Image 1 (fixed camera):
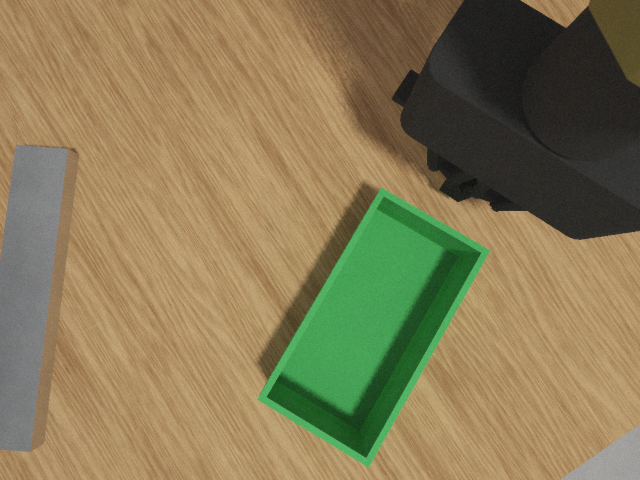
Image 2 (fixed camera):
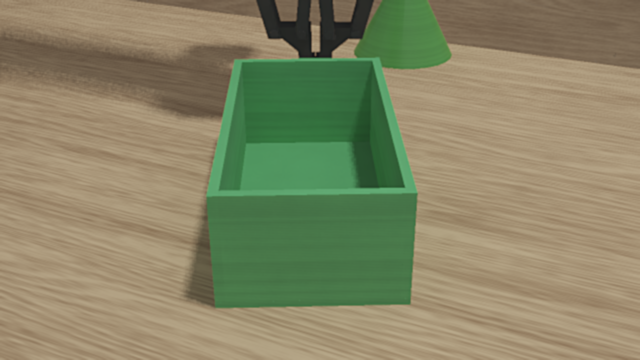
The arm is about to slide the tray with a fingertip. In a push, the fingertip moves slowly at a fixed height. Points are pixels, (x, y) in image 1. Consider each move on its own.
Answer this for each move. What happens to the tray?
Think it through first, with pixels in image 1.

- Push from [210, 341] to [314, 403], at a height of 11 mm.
Center of mass: [369, 319]
Looking along the push, its line passes 68 mm right of the center of mass.
Pushing on the right turns it counterclockwise.
Answer: It slides, and turns counterclockwise by about 30° (seen from above).

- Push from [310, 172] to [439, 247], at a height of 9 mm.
Center of mass: [369, 319]
Looking along the push, its line passes 67 mm left of the center of mass.
Pushing on the left turns it clockwise.
Answer: It slides, and turns clockwise by about 45° (seen from above).

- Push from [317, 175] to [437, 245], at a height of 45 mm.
Center of mass: [369, 319]
Looking along the push, its line passes 61 mm left of the center of mass.
Pushing on the left turns it clockwise.
Answer: It slides, and turns clockwise by about 30° (seen from above).
